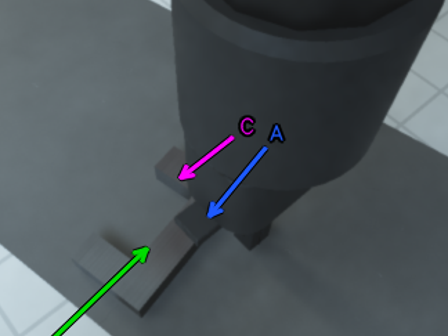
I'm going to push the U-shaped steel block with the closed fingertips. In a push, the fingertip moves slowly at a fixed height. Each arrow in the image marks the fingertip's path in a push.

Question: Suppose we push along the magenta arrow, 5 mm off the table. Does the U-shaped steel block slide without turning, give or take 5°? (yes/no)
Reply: no
